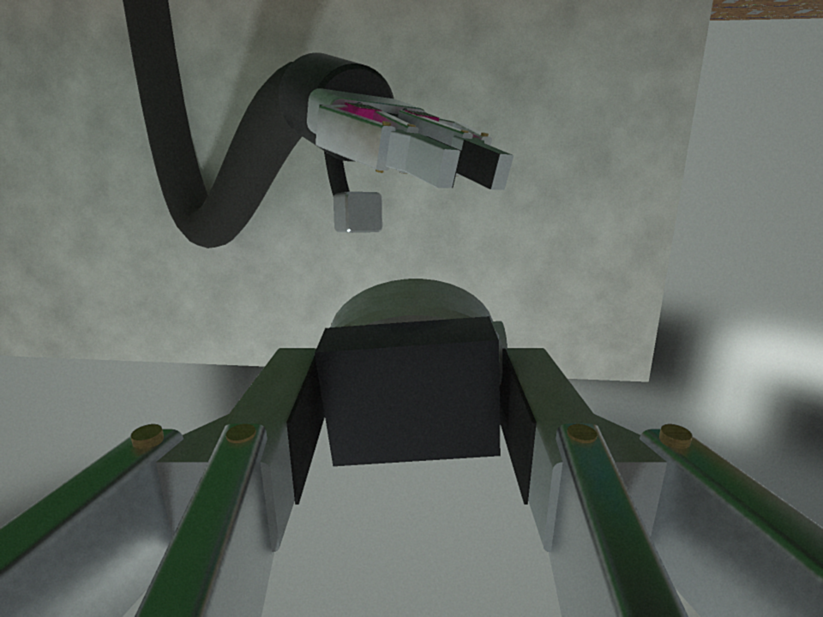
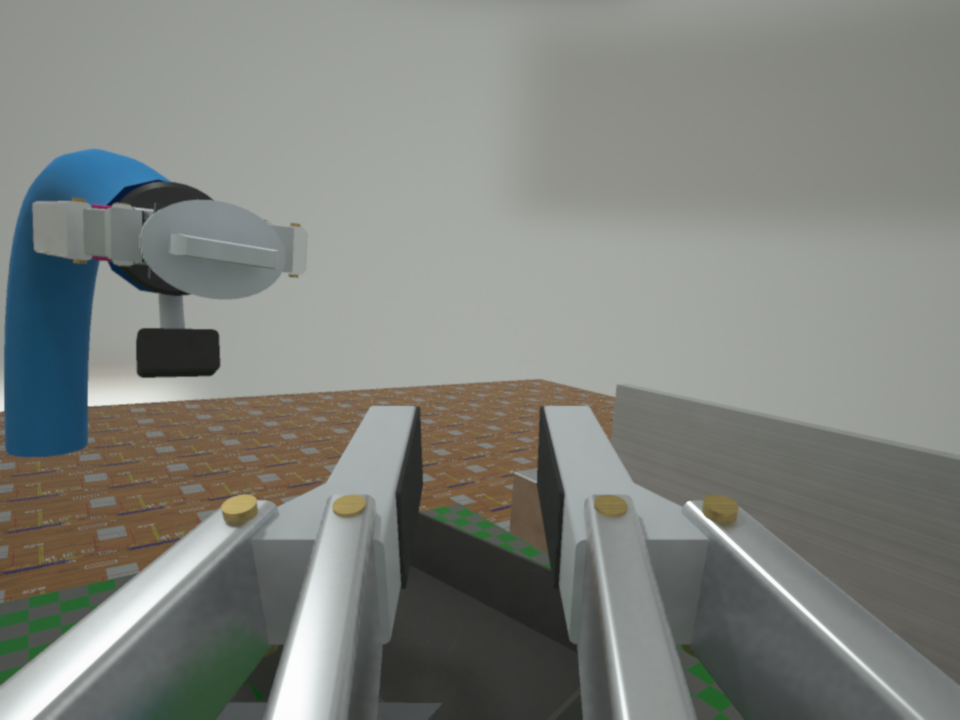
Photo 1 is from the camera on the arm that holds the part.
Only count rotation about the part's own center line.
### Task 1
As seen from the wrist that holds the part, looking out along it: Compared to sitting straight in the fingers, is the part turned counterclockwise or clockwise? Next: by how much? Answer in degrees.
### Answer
Counterclockwise, 4°

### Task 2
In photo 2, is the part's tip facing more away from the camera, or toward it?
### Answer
Toward

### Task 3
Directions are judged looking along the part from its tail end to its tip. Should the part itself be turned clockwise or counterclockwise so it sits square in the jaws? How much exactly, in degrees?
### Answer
Clockwise, 4°
